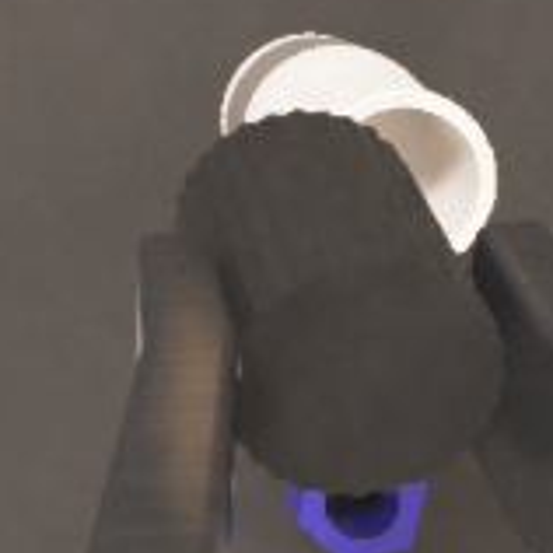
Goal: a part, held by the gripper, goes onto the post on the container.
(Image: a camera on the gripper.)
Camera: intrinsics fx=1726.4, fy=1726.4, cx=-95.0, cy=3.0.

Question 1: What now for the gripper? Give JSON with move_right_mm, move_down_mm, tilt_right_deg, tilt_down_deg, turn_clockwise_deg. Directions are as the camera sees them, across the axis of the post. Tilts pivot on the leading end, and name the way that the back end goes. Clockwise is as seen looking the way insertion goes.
{"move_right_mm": 14.1, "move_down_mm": -2.1, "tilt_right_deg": -1, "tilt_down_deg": -19, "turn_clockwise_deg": 0}
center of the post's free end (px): (403, 182)
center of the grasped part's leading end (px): (293, 216)
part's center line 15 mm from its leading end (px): (326, 293)
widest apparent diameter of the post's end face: 181 px
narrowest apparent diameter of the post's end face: 175 px
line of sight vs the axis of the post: 18.6 deg
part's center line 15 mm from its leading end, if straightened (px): (326, 246)
